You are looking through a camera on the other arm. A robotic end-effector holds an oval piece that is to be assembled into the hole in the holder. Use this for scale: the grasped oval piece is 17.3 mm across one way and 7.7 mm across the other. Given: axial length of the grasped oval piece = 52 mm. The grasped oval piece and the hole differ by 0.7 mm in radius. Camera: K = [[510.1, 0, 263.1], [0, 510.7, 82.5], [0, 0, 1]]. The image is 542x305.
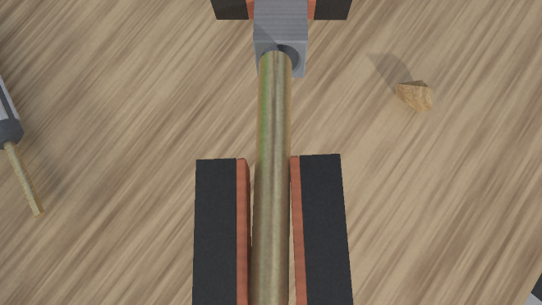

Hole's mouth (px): (280, 61)
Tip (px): (275, 66)
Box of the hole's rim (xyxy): [262, 45, 298, 75]
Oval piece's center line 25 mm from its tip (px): (272, 173)
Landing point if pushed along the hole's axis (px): (275, 49)
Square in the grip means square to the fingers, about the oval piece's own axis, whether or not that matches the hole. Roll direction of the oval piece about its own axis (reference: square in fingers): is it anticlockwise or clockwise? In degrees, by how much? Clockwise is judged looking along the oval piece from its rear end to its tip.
3° clockwise
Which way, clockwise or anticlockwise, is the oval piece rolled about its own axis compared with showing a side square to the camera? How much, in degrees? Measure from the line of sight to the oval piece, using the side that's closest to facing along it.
0°
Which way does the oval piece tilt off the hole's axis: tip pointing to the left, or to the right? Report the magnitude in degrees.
0°
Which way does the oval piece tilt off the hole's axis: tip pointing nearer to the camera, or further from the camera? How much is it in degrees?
1° further
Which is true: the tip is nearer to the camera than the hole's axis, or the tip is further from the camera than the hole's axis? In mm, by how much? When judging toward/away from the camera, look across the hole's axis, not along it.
7.2 mm nearer
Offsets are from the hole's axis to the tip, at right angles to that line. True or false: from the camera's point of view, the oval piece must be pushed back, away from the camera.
True
